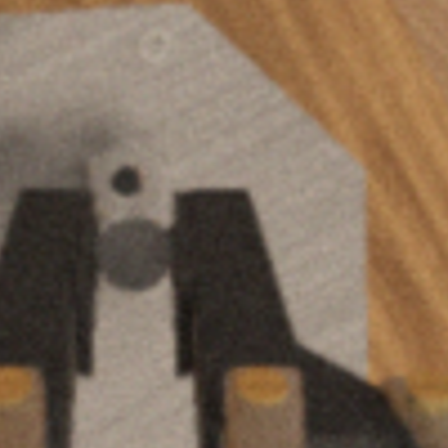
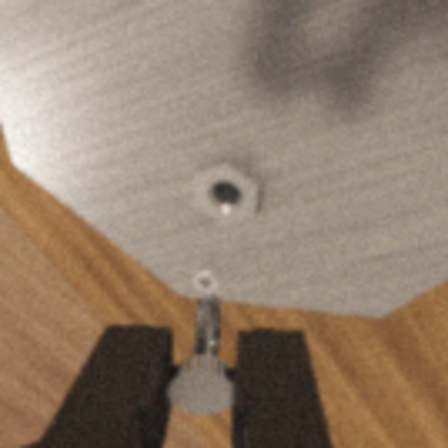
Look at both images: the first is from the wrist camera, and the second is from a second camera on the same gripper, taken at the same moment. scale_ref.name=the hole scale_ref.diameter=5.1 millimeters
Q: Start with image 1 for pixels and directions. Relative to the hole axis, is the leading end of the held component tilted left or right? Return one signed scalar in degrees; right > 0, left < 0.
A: 11

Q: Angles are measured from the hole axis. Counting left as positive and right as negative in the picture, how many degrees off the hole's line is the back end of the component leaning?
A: 11°

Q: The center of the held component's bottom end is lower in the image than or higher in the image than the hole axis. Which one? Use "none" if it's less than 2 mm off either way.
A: none

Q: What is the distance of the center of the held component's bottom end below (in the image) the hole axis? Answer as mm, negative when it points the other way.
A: 0

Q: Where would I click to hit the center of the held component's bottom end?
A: x=134, y=220

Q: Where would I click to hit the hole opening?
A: x=127, y=182

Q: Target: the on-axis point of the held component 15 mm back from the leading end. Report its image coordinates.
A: x=134, y=246

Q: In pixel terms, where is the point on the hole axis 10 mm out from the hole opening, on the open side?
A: x=139, y=193

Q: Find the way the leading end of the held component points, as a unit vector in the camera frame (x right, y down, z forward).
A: [0.00, -0.22, 0.98]

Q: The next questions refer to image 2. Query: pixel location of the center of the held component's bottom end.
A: x=210, y=303

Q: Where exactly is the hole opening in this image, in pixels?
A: x=225, y=196

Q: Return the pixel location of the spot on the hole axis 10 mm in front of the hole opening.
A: x=212, y=229

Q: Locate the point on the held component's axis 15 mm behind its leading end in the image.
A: x=203, y=374

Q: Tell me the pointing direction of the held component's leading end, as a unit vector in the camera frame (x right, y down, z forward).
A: [0.02, -0.72, 0.70]

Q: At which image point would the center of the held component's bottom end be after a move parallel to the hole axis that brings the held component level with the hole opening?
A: x=248, y=198

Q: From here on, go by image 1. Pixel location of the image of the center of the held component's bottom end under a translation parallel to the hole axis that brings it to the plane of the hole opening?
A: x=102, y=185

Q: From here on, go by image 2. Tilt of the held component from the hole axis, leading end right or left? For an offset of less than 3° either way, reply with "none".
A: Left

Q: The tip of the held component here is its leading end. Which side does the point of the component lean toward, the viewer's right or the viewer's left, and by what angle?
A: The viewer's left, 10°
